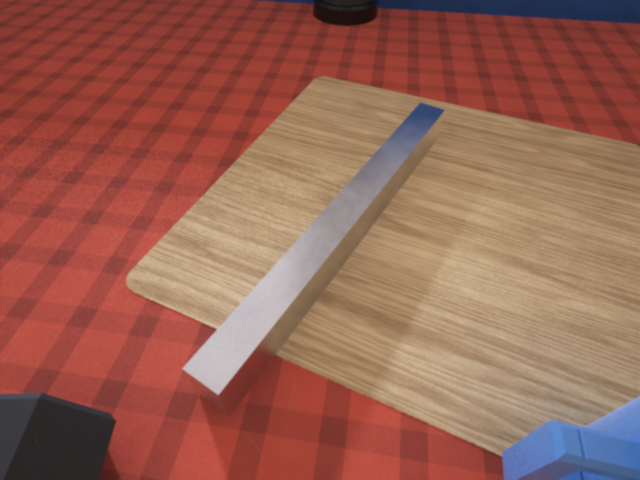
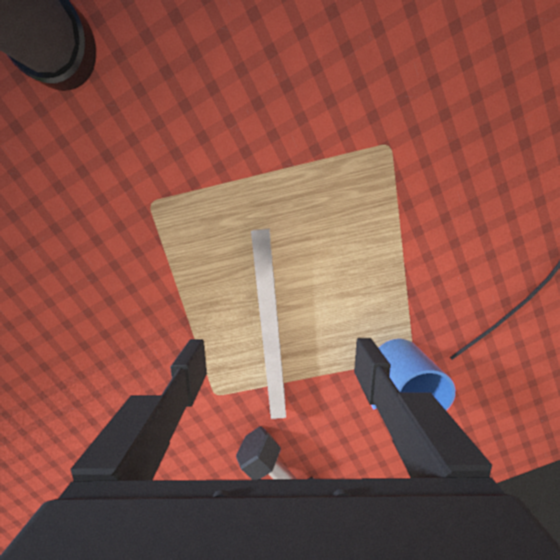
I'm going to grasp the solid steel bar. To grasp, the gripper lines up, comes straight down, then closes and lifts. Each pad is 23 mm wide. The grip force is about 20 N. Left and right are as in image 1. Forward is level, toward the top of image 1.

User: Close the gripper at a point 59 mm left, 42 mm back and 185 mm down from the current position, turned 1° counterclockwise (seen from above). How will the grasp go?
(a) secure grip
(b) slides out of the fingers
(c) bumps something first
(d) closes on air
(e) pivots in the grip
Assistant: a
